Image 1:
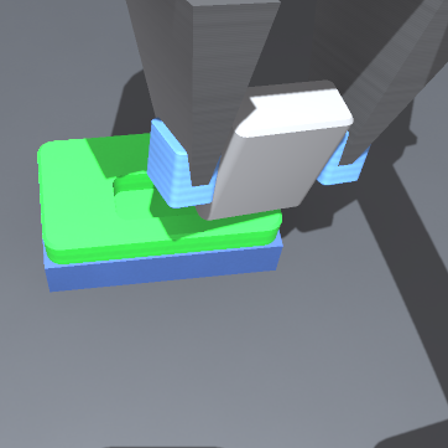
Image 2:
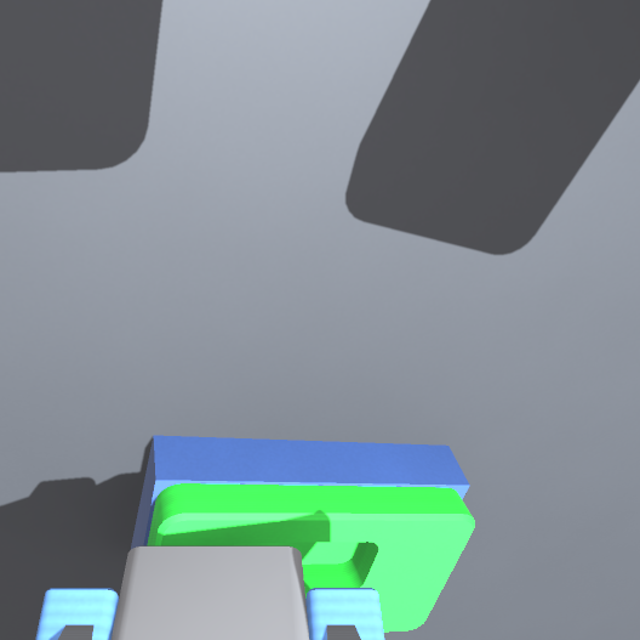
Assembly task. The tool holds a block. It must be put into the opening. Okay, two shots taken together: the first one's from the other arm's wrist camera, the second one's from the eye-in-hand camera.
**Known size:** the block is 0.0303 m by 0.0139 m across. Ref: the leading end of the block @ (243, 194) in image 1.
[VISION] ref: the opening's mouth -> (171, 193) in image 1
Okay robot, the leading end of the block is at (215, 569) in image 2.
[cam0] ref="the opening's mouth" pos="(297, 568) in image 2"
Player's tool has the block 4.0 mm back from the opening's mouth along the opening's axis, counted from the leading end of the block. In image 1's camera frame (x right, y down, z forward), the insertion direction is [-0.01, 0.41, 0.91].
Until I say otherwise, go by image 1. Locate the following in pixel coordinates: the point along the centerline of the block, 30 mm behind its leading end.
(288, 105)
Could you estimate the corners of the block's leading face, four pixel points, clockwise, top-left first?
(186, 183), (280, 169), (298, 205), (202, 220)
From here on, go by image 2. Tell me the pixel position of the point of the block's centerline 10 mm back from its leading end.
(212, 621)
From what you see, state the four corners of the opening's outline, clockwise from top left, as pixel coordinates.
(227, 543), (382, 541), (360, 591), (212, 596)
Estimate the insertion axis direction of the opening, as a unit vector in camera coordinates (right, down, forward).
[-0.18, -0.49, 0.85]
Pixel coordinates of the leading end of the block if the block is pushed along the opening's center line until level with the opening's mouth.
(212, 550)
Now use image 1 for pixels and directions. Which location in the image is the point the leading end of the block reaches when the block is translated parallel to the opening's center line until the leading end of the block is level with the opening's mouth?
(240, 203)
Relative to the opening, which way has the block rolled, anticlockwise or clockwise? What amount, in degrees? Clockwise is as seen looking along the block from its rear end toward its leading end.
Anticlockwise, 11.6 degrees
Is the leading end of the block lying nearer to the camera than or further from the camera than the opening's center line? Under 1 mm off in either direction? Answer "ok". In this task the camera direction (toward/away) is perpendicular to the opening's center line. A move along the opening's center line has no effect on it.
ok
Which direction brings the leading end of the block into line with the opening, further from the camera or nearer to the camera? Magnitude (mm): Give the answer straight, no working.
Further, 0.2 mm
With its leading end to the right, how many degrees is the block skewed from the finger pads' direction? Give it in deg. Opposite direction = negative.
0.0
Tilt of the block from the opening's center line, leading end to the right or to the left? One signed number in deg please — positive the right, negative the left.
-9.9
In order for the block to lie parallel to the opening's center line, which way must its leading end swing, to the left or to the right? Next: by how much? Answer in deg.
Right, 9.9 degrees
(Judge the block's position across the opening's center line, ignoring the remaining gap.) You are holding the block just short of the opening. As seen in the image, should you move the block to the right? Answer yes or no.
No
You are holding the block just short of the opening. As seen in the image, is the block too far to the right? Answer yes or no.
Yes
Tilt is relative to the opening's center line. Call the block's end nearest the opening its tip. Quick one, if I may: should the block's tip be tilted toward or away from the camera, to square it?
Away
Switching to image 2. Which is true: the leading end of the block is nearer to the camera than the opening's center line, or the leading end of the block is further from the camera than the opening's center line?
Nearer
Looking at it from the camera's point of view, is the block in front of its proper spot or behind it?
front
